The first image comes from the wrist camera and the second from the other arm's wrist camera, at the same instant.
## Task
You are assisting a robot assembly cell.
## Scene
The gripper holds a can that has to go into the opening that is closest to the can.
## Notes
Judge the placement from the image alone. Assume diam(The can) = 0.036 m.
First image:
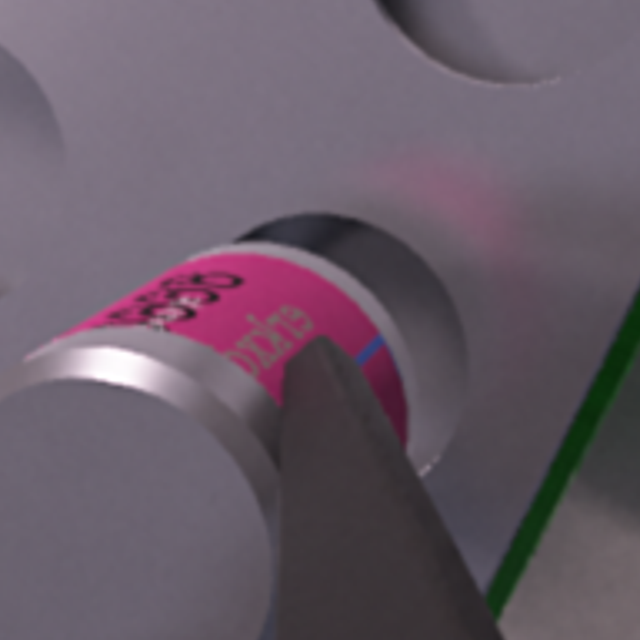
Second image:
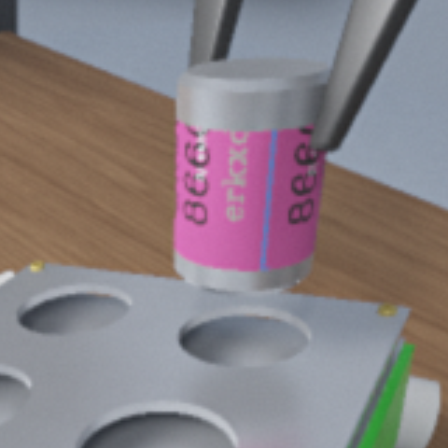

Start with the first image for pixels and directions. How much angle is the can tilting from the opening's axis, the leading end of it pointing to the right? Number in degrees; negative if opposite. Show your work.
Leading end at [270, 394]
30 mm back along its center line: [176, 481]
If it were straight, that would be at [172, 466]
The difference has a component of 3.4 px to the right
At about 9.49 px/mm, that's 3.4 / 9.49 = 0.4 mm
Its rear end leans asin(0.4 / 30) = 1° that way, so its leading end points to the left
=> -1
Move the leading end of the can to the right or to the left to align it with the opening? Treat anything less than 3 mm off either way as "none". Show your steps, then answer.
Leading end at [270, 394], opening at [321, 362]
Gap along the axis ≈ 19.1 mm
Pushed straight in, it lands at [318, 357]
Its miss has a component of 2.7 px to the left
Scale that way ≈ 7.68 px/mm
Offset = 2.7 / 7.68 = 0.4 mm
=> none
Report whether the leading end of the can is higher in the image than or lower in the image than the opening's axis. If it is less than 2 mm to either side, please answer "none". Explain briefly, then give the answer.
Leading end at [270, 394], opening at [321, 362]
Gap along the axis ≈ 19.1 mm
Pushed straight in, it lands at [318, 357]
Its miss has a component of 4.7 px toward the top of the picture
Scale that way ≈ 7.82 px/mm
Offset = 4.7 / 7.82 = 0.6 mm
=> none
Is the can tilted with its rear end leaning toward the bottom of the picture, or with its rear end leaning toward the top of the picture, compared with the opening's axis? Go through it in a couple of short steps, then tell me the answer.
Leading end at [270, 394]
30 mm back along its center line: [176, 481]
If it were straight, that would be at [172, 466]
The difference has a component of 14.1 px toward the bottom of the picture
At about 9.75 px/mm, that's 14.1 / 9.75 = 1.4 mm
Its rear end leans asin(1.4 / 30) = 3° that way, so its leading end points toward the top of the picture
=> Down
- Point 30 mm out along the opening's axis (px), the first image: [241, 423]
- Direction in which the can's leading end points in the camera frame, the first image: [0.33, -0.29, 0.90]
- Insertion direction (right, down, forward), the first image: [0.34, -0.24, 0.91]
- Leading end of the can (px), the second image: [242, 271]
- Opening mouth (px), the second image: [243, 334]
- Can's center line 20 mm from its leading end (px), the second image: [247, 195]
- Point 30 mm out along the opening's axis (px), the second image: [245, 231]
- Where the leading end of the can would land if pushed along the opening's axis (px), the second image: [240, 335]
